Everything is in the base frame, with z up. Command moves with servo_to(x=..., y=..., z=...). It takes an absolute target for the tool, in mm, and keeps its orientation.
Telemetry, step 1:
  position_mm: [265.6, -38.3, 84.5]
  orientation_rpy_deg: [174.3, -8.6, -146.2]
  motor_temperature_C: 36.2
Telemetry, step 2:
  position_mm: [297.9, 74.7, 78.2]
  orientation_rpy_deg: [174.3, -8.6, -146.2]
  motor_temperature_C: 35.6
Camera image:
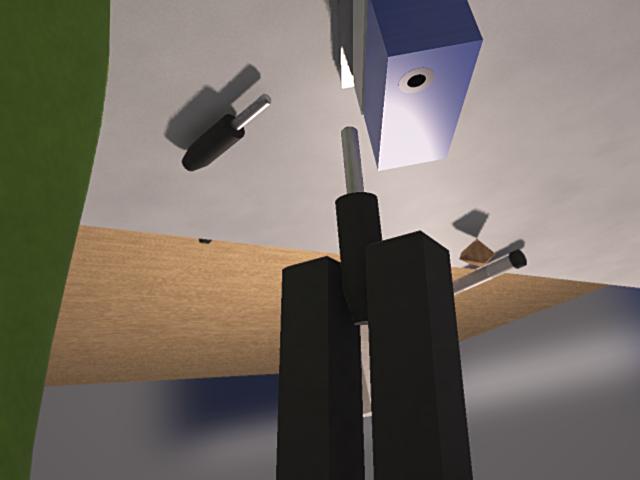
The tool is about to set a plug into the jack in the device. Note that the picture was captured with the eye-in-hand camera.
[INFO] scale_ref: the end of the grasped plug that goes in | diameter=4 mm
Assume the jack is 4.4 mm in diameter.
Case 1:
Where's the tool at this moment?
[297.9, 74.7, 78.2]

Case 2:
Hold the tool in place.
servo_to(x=297.9, y=74.7, z=78.2)

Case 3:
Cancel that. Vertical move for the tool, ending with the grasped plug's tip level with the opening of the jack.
servo_to(x=297.9, y=74.7, z=72.0)

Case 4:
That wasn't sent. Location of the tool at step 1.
[265.6, -38.3, 84.5]
